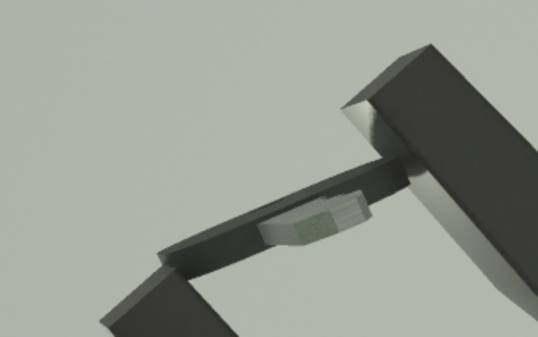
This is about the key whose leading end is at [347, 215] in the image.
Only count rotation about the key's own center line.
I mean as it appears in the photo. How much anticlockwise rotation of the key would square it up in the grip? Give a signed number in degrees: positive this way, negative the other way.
18
